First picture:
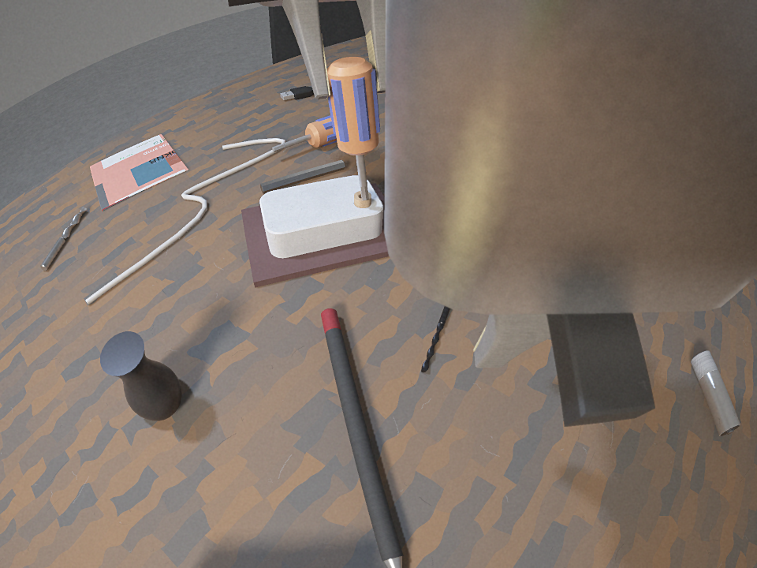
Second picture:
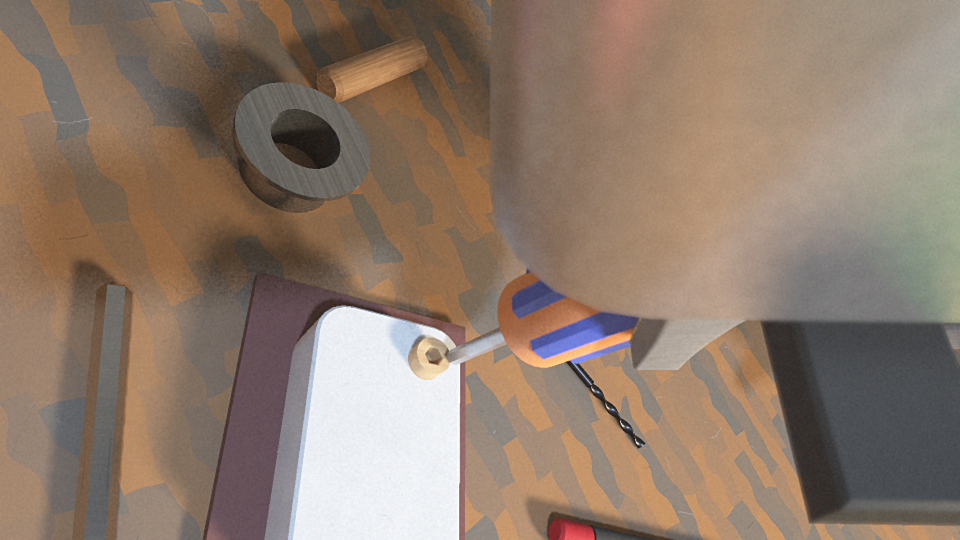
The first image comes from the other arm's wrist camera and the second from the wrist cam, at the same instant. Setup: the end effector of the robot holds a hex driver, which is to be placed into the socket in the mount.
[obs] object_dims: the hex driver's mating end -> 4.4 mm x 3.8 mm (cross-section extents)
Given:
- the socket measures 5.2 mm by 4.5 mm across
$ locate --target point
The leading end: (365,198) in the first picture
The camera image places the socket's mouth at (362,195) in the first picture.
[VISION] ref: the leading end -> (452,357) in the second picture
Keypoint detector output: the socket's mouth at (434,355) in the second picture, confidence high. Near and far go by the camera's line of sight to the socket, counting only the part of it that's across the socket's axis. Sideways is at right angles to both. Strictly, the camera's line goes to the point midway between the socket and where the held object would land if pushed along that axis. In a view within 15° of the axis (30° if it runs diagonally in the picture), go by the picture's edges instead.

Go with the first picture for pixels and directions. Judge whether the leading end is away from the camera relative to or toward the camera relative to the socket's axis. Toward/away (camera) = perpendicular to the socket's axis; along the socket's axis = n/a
Toward
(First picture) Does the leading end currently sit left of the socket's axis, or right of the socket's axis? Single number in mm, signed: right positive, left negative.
+1
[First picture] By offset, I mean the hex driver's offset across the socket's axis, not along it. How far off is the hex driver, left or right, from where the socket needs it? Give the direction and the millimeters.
1 mm right
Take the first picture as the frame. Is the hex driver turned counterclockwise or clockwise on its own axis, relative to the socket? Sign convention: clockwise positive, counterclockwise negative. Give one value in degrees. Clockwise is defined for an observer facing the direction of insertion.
+2
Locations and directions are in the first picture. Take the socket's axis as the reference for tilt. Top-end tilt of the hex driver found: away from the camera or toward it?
The top end is tilted 2° toward the camera.
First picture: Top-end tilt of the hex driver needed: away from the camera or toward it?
The top end needs tilting 2° away from the camera.
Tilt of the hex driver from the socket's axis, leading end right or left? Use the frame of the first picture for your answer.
Right
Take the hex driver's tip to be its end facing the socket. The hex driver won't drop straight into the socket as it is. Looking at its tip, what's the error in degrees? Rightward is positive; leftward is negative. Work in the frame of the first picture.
+7°
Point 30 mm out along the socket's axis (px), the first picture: (363,151)
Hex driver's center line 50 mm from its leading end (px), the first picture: (355,121)
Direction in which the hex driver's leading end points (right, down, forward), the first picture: [0.07, 0.63, 0.77]
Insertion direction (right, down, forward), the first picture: [-0.04, 0.66, 0.75]
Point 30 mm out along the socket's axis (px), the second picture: (496,311)
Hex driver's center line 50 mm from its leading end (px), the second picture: (573,304)
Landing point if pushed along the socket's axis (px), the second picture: (449,359)
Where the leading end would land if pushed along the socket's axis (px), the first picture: (365,200)
